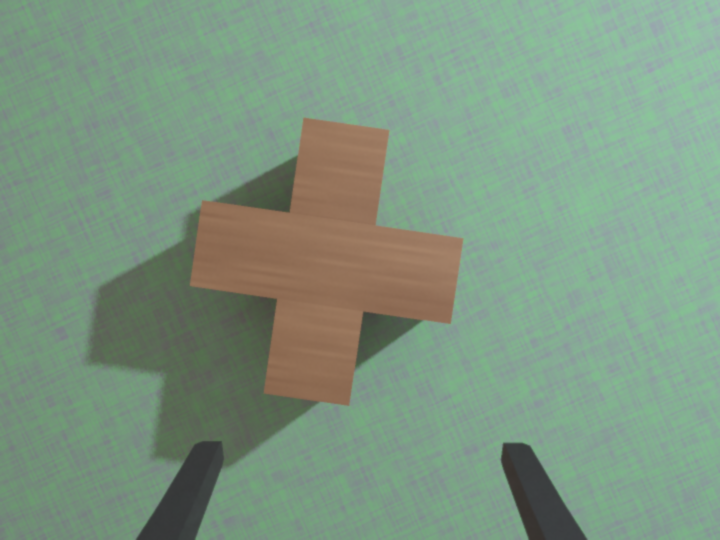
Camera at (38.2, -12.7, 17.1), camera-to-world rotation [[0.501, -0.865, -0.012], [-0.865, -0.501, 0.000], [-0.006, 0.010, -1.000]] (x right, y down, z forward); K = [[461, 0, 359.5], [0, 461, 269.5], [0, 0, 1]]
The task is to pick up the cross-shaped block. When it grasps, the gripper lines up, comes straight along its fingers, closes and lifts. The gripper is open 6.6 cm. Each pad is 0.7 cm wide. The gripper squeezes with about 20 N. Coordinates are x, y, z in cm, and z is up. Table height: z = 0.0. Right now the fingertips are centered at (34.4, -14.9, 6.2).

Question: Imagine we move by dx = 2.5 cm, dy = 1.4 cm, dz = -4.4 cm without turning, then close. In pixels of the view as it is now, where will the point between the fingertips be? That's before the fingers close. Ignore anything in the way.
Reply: (363, 310)

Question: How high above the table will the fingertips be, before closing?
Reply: 1.8 cm

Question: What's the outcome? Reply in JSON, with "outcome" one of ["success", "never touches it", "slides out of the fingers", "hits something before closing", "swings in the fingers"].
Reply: {"outcome": "success"}
